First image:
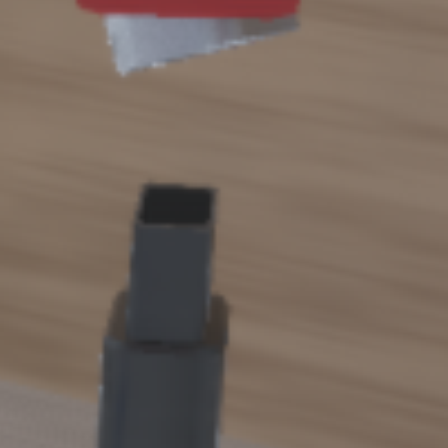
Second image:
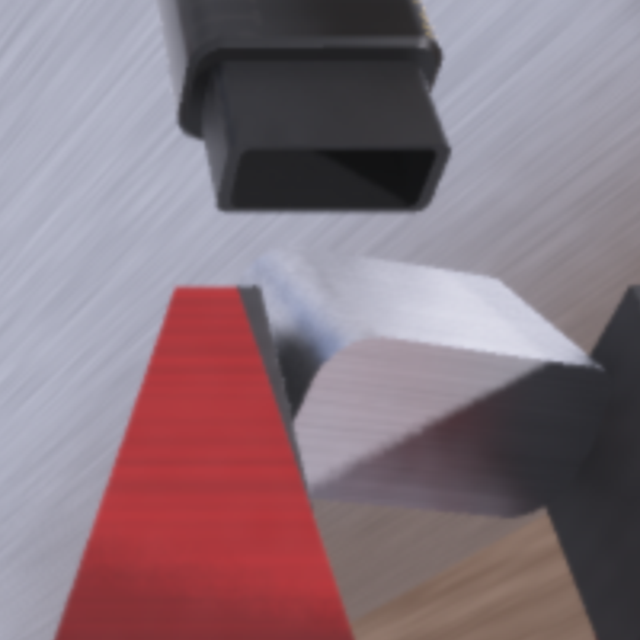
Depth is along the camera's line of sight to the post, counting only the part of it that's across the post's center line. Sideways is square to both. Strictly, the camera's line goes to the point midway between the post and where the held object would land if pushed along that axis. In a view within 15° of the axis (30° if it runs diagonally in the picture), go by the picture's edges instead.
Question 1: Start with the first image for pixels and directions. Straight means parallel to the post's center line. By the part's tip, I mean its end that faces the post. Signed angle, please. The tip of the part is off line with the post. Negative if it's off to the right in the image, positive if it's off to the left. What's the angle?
-18°
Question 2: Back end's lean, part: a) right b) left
b
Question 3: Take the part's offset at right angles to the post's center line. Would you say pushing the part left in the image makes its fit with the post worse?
No
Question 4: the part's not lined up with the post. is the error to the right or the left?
to the right
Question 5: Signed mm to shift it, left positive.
2.1 mm
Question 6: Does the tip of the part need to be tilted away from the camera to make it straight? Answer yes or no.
yes
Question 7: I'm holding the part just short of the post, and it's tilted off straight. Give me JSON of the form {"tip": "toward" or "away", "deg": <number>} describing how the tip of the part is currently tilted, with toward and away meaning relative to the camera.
{"tip": "toward", "deg": 11}
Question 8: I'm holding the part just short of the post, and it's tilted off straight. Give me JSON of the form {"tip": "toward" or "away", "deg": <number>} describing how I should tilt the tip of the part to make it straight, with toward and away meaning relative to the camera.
{"tip": "away", "deg": 11}
